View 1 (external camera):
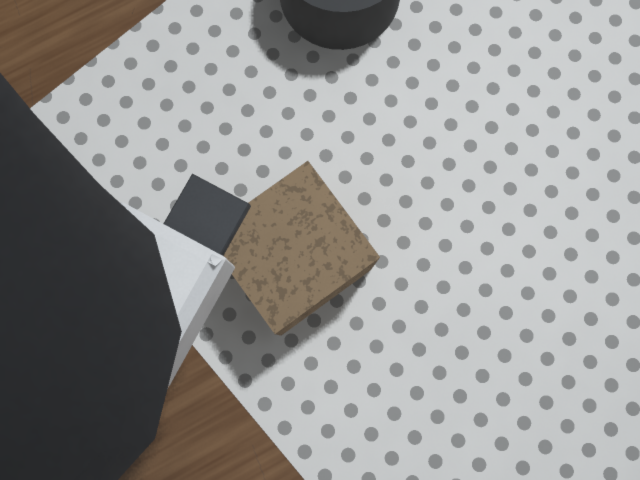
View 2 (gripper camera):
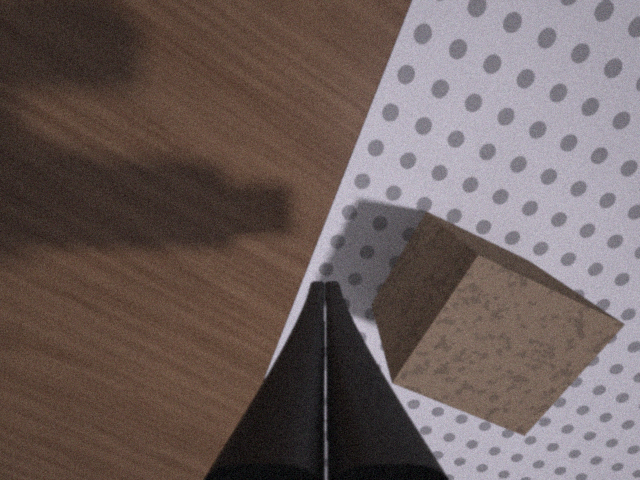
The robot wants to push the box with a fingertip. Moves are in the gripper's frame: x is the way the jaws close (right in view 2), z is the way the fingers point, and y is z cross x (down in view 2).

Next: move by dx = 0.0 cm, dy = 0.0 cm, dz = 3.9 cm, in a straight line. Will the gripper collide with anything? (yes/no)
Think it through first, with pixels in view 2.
Path of the gripper's tip: [324, 285] to [324, 247]
Height above the table: 5.1 cm to 1.2 cm
Nothing is in the way.
Answer: no

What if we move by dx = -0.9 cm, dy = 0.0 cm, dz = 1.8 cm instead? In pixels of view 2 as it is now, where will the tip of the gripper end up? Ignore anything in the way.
[303, 265]

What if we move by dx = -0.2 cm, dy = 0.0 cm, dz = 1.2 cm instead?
[319, 271]

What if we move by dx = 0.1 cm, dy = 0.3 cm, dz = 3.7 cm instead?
[325, 254]
